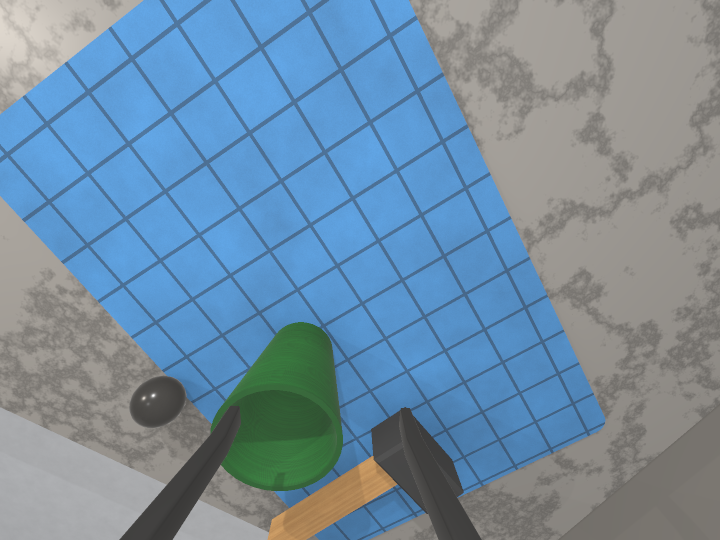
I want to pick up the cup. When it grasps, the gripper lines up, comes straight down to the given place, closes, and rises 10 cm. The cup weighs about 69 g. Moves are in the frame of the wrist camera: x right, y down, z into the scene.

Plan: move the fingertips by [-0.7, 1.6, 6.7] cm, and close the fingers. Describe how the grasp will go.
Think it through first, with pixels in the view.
Open fingertips: [267, 393] and [376, 394]
Their height above the table: 7.2 cm
Way in: clear.
The fingers overlap it by 2.9 cm from their tips.
Width at the pads: 0.7 cm
Once gripped, the pads press on it about 10° from head-on.
Weight: about 69 g
Center of mass: [292, 384], 3.4 cm horizontally from the middle of where it's gripped
The pads can hold that.
Answer: It's held firmly, and lifts cleanly.

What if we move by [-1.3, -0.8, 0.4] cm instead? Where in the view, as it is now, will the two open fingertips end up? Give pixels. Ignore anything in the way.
[214, 395] and [370, 397]

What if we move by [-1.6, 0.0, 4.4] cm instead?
[240, 381] and [362, 383]

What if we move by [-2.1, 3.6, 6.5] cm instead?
[245, 426] and [354, 427]
